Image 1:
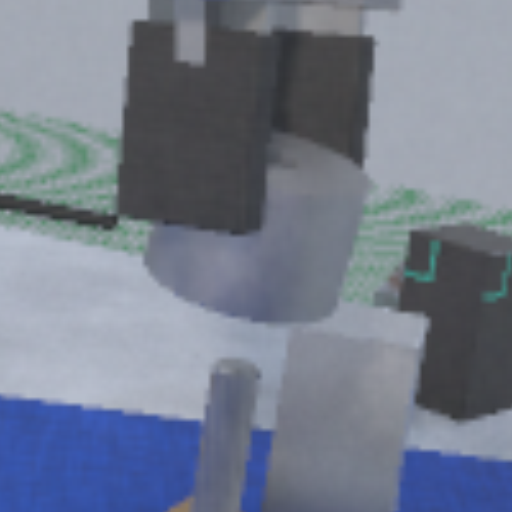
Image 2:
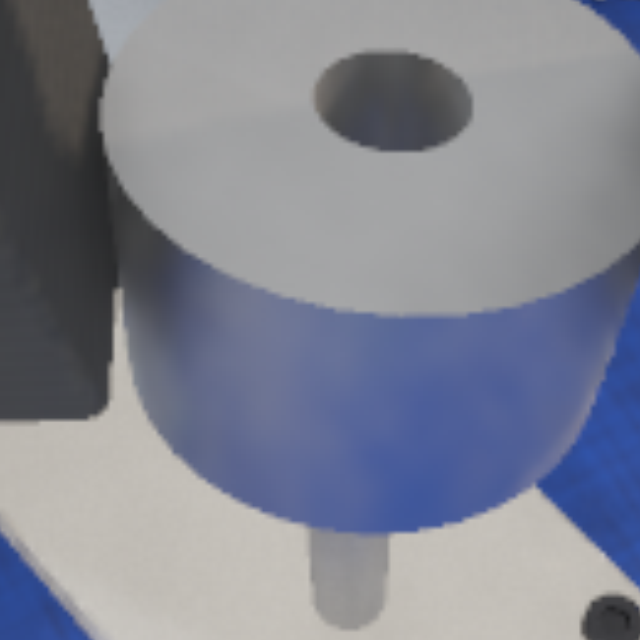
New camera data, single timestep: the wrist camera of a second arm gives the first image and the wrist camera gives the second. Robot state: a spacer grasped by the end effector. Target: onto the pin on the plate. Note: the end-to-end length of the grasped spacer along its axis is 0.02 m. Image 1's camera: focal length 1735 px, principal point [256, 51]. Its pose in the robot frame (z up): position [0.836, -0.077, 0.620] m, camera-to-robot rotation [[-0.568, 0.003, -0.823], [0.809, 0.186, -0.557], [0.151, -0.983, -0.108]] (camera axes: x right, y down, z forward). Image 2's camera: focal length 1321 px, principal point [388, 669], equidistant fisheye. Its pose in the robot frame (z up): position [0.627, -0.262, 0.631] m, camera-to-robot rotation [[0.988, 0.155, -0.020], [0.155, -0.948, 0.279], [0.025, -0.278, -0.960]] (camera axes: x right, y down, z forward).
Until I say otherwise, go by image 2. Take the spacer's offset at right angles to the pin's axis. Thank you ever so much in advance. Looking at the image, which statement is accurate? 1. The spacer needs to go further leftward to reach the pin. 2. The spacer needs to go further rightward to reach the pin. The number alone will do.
1

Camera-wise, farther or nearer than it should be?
Nearer

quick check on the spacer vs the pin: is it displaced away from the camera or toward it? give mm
toward the camera, 1.2 mm

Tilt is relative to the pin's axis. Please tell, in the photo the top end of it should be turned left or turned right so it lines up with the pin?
left

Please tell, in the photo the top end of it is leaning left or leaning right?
right

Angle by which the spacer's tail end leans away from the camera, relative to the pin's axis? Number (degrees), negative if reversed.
8.0

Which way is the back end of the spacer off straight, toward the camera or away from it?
Away from the camera, by 8.0°.
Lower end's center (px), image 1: [239, 281]
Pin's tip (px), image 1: [237, 363]
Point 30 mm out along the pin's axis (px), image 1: [267, 172]
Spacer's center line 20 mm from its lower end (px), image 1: [272, 159]
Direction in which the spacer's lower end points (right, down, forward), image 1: [-0.25, 0.94, 0.22]
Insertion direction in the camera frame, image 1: [-0.15, 0.98, 0.11]
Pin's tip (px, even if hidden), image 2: [347, 410]
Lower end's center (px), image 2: [365, 334]
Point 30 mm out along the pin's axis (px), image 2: [345, 156]
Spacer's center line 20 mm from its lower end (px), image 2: [393, 102]
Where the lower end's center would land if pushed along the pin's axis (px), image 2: [363, 424]
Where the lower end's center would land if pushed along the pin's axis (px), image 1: [227, 363]
